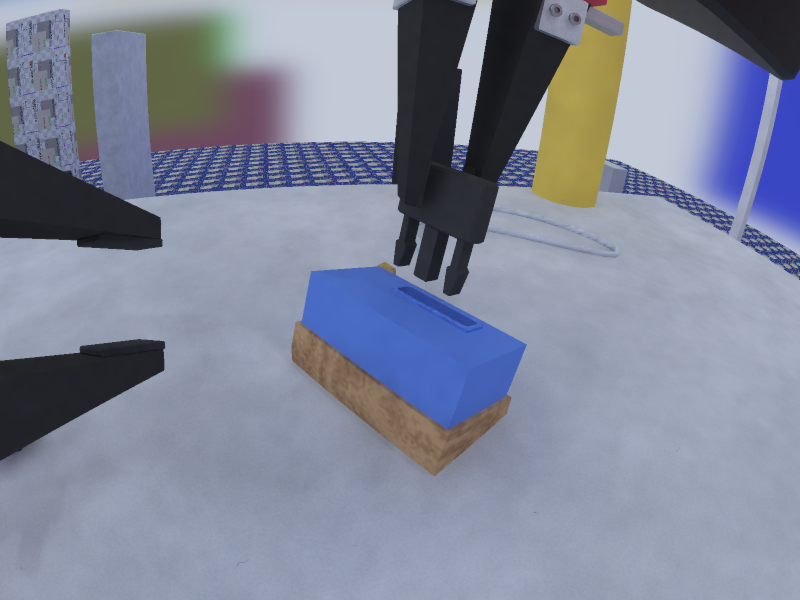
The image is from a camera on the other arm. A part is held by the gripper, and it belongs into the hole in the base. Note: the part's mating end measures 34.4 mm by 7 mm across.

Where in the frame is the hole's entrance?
(436, 305)
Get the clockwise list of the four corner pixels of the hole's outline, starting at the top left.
(396, 287), (409, 286), (479, 323), (466, 326)
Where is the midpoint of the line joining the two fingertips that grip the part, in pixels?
(437, 207)
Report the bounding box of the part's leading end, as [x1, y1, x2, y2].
[392, 261, 460, 296]
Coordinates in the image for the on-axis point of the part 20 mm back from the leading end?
(437, 229)
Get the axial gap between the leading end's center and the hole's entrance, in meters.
0.0082
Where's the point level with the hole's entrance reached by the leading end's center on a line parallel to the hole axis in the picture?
(419, 297)
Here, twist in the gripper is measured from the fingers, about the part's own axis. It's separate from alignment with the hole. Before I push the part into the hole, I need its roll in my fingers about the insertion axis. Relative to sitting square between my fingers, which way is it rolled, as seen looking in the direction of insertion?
Counterclockwise
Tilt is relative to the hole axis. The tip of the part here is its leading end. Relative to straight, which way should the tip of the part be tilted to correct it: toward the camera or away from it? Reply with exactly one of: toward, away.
toward
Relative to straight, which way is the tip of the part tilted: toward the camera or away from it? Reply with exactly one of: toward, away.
away
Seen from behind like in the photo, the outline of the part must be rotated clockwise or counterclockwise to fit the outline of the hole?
counterclockwise
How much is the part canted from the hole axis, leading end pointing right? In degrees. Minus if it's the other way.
1
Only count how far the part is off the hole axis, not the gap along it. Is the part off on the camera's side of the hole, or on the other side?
the other side
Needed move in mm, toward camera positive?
3.7 mm
